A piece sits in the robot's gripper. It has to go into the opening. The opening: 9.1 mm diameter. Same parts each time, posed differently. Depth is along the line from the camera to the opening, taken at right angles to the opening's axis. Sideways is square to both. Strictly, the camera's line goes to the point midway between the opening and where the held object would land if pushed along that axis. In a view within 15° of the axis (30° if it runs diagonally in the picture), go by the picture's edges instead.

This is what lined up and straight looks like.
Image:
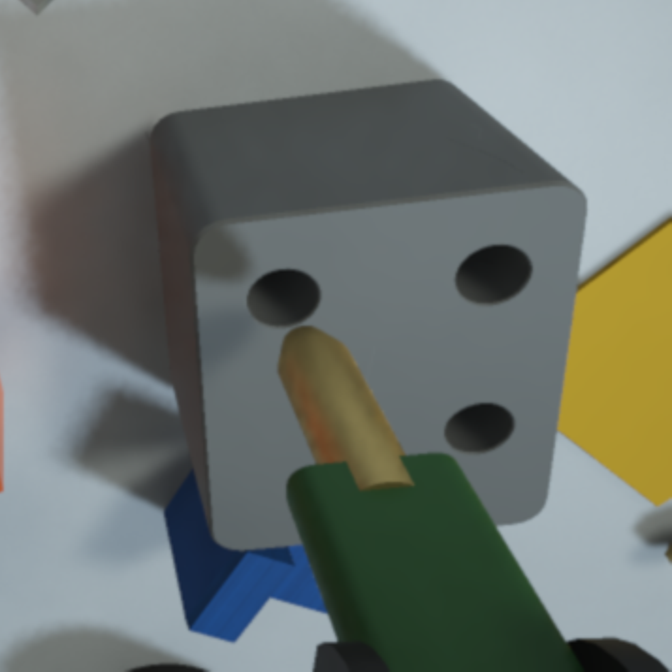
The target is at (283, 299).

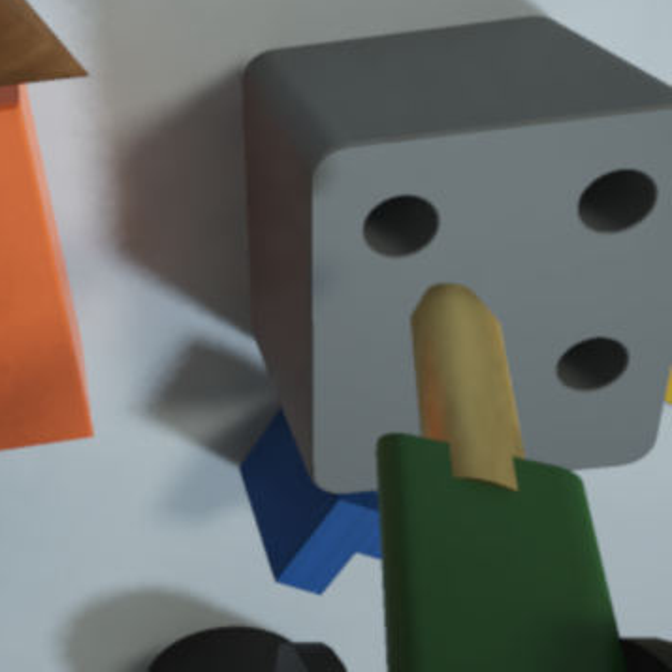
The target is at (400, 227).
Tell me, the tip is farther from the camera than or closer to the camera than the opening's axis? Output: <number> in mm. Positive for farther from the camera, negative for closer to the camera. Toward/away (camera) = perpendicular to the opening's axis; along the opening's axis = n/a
0
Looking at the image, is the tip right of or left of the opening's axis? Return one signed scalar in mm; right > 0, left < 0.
0
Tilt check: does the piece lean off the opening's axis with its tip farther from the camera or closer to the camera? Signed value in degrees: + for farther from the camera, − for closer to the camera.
-2
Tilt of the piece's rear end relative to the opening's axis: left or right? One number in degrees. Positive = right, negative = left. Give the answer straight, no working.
-25

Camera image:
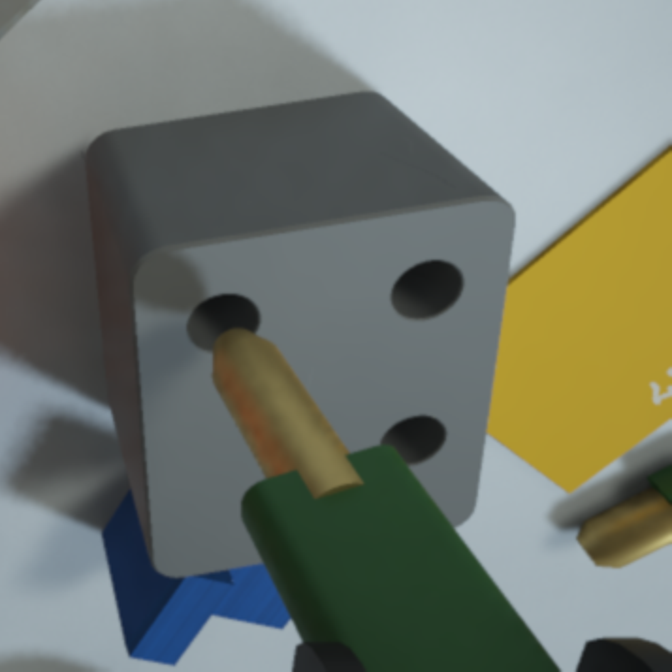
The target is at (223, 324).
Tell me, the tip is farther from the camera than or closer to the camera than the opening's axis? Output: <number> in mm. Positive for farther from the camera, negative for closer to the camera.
-1
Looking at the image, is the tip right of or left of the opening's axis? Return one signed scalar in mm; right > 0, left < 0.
0
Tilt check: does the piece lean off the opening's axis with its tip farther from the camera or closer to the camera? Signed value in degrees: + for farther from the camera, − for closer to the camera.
-3
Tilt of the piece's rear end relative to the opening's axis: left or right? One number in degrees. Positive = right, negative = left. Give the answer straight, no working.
+5

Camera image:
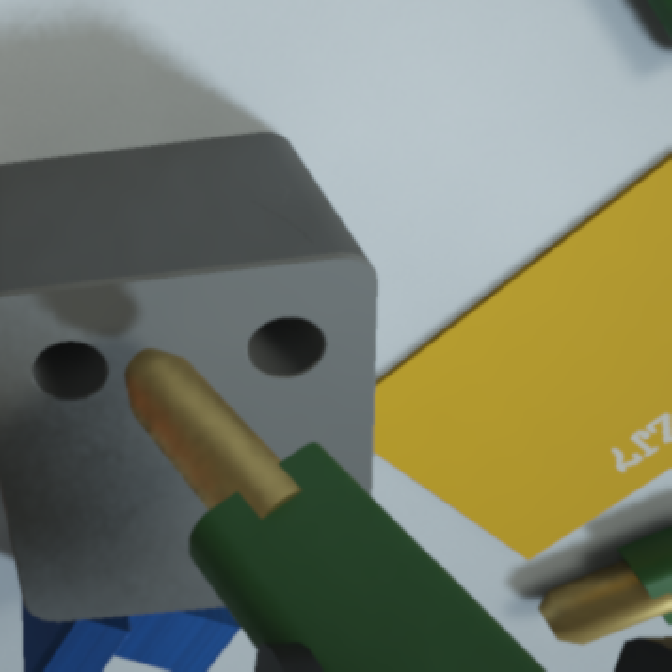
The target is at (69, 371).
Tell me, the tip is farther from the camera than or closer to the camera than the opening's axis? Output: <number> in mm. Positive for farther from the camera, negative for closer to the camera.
-4
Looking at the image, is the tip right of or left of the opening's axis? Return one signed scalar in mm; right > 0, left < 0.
+9
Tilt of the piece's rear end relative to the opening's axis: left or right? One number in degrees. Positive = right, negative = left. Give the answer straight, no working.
+27

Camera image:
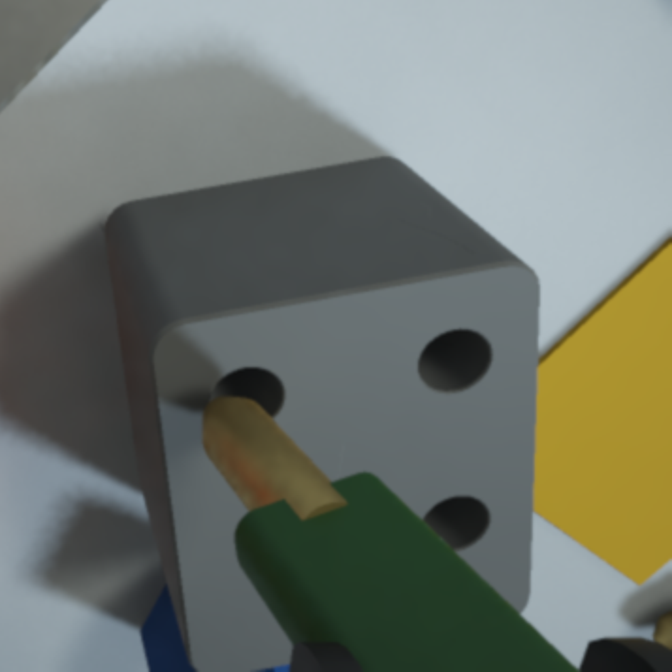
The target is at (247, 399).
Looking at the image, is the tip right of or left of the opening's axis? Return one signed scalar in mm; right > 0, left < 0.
-4
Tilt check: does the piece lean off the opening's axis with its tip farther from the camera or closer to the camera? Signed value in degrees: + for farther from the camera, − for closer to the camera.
+7
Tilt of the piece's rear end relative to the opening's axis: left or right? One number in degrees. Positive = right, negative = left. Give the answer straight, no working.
+13

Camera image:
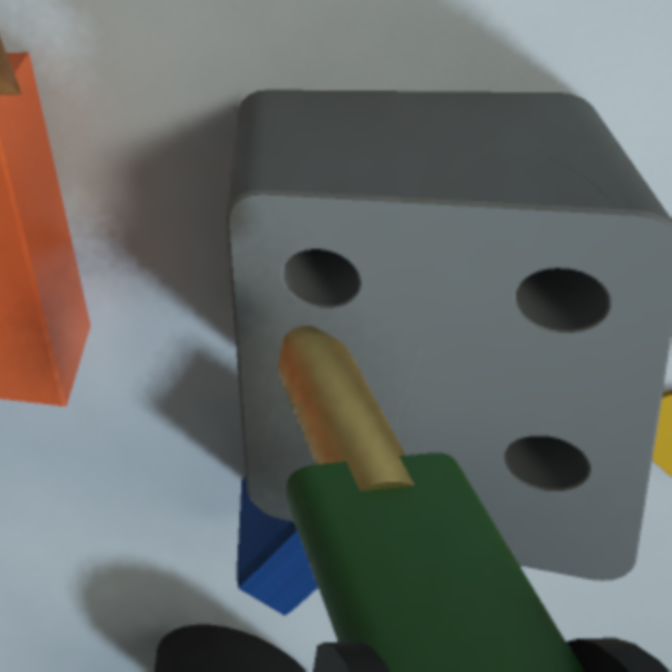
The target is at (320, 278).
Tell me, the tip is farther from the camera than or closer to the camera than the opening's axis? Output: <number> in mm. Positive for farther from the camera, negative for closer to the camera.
0
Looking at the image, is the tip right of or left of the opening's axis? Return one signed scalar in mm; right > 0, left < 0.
-2
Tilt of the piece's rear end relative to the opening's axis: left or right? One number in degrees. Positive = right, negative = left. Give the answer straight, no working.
+19
